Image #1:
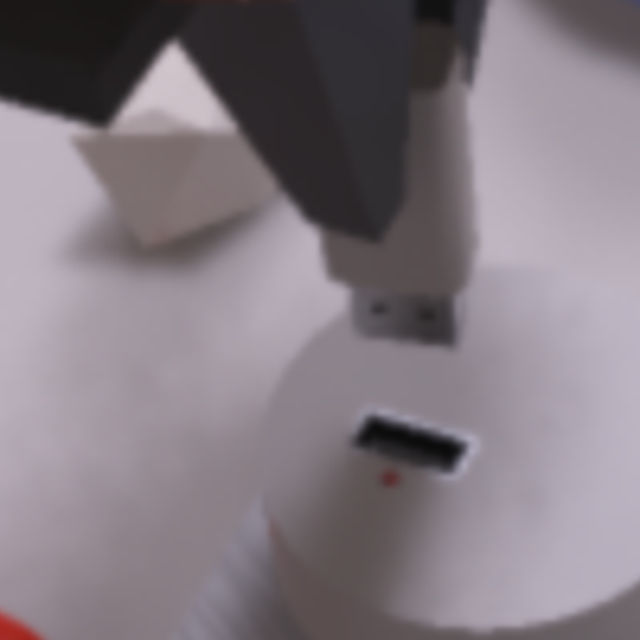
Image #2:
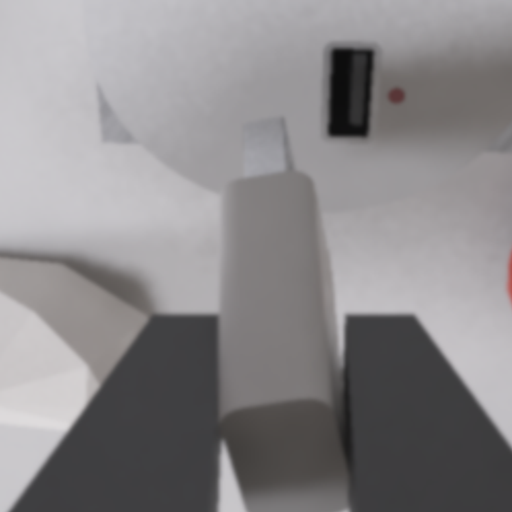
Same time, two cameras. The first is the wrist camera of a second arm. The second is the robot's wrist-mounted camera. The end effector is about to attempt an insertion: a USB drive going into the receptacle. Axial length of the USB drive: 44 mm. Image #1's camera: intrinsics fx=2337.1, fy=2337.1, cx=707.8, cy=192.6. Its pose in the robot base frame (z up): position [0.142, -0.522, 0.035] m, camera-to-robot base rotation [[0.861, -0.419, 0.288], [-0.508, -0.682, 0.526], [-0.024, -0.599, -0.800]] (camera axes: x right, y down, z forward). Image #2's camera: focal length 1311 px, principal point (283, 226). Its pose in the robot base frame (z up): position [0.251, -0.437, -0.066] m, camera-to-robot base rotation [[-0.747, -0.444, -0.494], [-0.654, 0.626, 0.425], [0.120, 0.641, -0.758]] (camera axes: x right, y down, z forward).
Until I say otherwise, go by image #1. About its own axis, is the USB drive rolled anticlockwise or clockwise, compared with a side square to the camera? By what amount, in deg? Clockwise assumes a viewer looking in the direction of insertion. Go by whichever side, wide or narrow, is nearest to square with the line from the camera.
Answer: clockwise, 18°
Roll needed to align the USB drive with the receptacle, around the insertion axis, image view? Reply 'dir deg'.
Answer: cw 11
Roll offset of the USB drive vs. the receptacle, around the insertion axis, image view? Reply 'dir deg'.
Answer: ccw 11
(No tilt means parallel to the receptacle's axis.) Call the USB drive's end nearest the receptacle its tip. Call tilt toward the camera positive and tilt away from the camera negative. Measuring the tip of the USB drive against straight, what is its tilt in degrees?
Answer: -3°
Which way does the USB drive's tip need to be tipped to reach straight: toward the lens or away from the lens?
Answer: Toward the lens, by 3°.
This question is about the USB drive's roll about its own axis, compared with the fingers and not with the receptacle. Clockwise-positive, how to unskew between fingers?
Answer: +10°
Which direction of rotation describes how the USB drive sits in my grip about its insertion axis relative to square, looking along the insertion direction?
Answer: Counterclockwise
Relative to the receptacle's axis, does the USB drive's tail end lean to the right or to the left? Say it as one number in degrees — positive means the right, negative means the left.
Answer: -1
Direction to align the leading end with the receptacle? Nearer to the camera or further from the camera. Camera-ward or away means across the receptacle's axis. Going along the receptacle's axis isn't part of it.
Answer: nearer
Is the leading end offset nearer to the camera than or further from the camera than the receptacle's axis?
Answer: further
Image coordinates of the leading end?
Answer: (411, 327)
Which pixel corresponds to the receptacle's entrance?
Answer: (411, 443)
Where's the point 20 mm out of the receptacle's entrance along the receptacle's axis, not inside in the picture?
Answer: (398, 324)
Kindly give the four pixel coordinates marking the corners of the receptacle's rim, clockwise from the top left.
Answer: (369, 412), (471, 442), (453, 475), (350, 445)
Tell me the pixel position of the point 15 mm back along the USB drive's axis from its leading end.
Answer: (400, 241)
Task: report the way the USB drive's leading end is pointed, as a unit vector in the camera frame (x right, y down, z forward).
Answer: [-0.02, 0.66, 0.75]
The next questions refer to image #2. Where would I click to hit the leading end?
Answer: (273, 161)
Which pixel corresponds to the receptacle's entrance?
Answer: (350, 93)
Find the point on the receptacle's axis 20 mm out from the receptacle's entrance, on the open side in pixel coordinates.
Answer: (353, 203)
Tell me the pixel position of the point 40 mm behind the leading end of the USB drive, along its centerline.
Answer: (286, 433)
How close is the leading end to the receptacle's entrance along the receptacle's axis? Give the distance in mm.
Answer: 9.2 mm
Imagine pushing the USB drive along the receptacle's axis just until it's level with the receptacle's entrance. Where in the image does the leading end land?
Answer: (276, 114)
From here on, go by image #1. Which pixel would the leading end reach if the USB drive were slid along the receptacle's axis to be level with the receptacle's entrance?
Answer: (416, 381)
